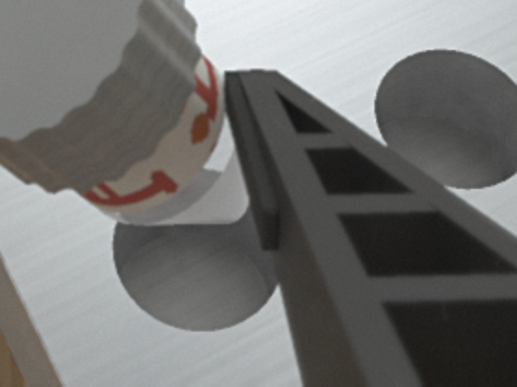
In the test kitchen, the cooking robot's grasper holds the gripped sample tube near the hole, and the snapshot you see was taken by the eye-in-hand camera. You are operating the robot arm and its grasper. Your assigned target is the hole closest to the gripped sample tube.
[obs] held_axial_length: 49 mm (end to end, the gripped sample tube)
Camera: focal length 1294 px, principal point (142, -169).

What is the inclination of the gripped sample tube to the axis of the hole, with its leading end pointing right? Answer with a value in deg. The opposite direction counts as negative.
30

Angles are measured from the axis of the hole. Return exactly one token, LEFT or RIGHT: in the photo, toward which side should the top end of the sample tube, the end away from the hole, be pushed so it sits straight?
RIGHT

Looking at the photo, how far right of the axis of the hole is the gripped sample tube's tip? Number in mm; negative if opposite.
3.5

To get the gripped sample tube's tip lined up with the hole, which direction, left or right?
Left

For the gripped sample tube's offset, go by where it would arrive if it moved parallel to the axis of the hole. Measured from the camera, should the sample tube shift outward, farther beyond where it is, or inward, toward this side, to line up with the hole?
Outward

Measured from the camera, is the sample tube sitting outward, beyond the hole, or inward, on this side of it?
Inward

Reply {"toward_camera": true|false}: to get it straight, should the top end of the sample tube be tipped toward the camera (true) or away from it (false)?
{"toward_camera": false}
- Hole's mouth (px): (198, 246)
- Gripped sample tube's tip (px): (229, 203)
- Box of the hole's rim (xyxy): [112, 168, 284, 331]
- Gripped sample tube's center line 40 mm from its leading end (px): (75, 62)
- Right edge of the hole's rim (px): (284, 260)
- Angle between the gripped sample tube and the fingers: 60°
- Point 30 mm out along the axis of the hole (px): (210, 144)
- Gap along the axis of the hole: 21.5 mm
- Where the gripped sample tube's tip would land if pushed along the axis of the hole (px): (218, 272)
